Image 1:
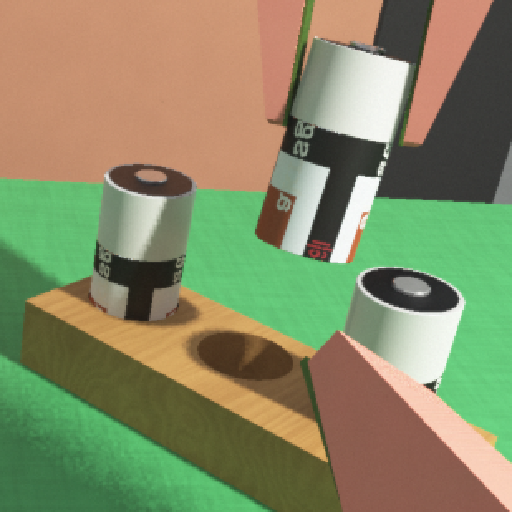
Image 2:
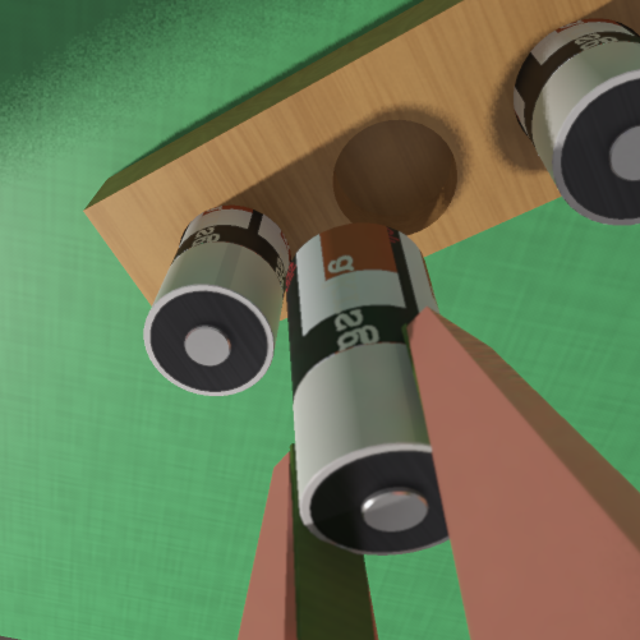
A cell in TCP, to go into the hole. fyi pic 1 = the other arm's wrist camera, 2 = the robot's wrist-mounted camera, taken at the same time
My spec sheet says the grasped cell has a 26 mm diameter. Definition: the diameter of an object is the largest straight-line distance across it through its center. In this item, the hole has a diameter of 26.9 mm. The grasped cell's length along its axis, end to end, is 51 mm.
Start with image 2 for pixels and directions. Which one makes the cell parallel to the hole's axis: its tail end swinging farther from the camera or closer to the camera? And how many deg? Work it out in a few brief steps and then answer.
Tip at (355,280)
50 mm back along its center line: (393,505)
If it were straight, that would be at (352,458)
The difference has a component of 53.3 px farther from the camera
At about 5.59 px/mm, that's 53.3 / 5.59 = 9.5 mm
Its tail end leans asin(9.5 / 50) = 11° that way, so its tip points closer to the camera
So: 11 degrees closer
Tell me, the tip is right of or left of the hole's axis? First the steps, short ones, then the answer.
Tip at (355,280), hole at (394,180)
Gap along the axis ≈ 36.1 mm
Pushed straight in, it lands at (357,204)
Its miss has a component of 38.2 px left
Scale that way ≈ 4.59 px/mm
Offset = 38.2 / 4.59 = 8.3 mm
So: left
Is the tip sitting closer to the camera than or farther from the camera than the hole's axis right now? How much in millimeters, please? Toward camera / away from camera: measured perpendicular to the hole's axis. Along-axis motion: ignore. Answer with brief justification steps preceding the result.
Image 2: tip at (355,280), hole at (394,180)
Image 1: tip at (303,247), hole at (245,355)
Let g be the gap along the axis, d the offset away from image 2's camera, and s the offset to the right in image 2
s ≈ -8.3 mm
In image 2 it looks 17.1 mm out along the axis: 0.36 g + 0.93 d + 0.06 s = 17.1
In image 1 it looks 30.1 mm out along the axis: 0.88 g + 0.27 d + 0.38 s = 30.1
Solving: g = 36.3 mm, d = 4.9 mm
So: 4.9 mm farther
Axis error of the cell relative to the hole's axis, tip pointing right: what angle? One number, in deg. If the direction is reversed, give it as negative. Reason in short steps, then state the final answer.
Tip at (355,280)
50 mm back along its center line: (393,505)
If it were straight, that would be at (352,458)
The difference has a component of 39.2 px right
At about 7.49 px/mm, that's 39.2 / 7.49 = 5.2 mm
Its tail end leans asin(5.2 / 50) = 6° that way, so its tip points left
So: -6
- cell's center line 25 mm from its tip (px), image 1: (333,151)
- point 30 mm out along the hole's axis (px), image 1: (265,256)
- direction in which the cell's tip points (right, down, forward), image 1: [-0.24, 0.90, 0.36]
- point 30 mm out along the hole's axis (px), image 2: (399,239)
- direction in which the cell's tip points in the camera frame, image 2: [-0.02, -0.68, 0.73]
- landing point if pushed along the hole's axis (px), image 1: (276,368)
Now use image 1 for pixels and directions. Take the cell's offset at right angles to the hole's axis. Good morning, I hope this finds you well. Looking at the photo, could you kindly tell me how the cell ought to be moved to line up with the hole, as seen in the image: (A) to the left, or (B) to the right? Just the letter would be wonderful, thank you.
A
